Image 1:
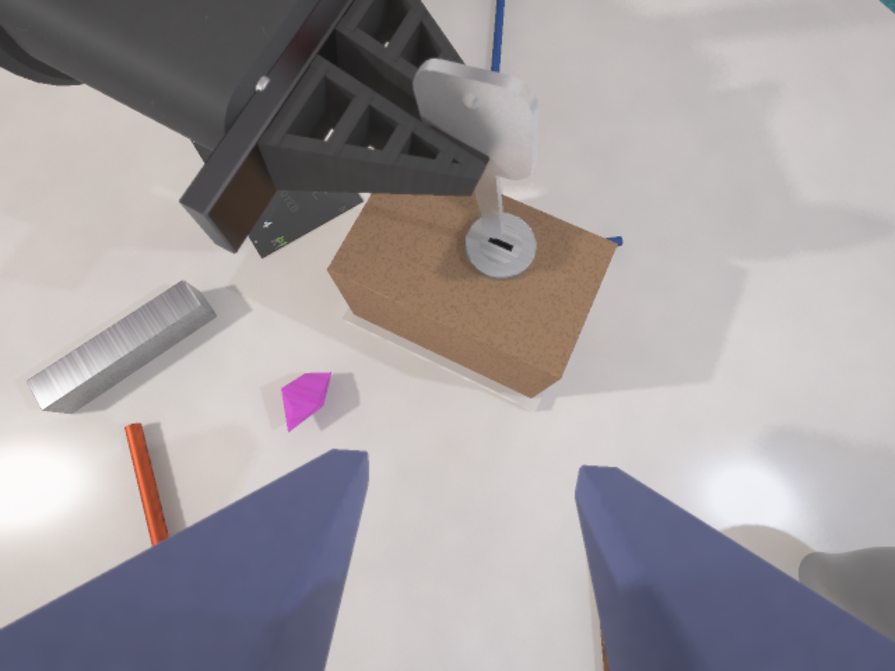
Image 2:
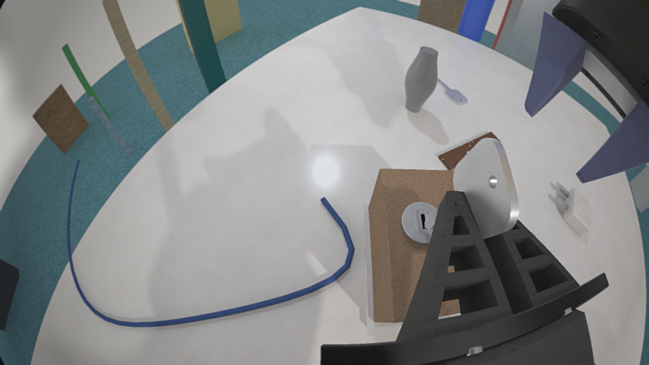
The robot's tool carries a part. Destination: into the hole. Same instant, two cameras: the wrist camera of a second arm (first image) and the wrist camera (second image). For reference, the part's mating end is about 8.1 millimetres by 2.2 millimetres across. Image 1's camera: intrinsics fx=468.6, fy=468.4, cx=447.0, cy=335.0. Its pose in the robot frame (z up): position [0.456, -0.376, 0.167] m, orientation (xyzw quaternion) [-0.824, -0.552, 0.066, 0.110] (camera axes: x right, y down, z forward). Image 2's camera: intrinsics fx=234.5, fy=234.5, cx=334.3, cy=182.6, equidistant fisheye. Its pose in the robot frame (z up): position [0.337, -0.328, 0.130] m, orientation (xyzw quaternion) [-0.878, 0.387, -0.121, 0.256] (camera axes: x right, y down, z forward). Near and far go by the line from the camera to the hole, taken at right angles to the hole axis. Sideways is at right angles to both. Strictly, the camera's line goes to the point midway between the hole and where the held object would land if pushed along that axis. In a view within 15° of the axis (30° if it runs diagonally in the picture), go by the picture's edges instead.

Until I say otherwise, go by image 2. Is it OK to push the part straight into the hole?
Not yet. Swing the part's upper end 8° left and 7° away from the camera, pivoting on its leading end. Shift the part 3 mm left and 3 mm away from the camera. Then push it straight in.

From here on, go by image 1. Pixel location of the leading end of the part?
(491, 234)

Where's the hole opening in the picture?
(500, 243)

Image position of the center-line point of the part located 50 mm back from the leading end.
(476, 115)

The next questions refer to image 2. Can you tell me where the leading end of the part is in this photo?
(426, 225)

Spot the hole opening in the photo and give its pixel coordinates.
(423, 221)

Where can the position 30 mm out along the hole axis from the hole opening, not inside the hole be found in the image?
(448, 190)

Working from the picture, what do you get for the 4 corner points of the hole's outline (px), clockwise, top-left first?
(420, 214), (424, 213), (427, 228), (422, 229)

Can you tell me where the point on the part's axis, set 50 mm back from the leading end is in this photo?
(486, 189)

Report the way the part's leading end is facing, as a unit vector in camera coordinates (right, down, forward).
[-0.01, 0.38, 0.93]

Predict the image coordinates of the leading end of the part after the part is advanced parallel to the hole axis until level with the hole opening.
(424, 228)

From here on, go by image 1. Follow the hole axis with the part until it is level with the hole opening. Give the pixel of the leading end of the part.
(490, 239)
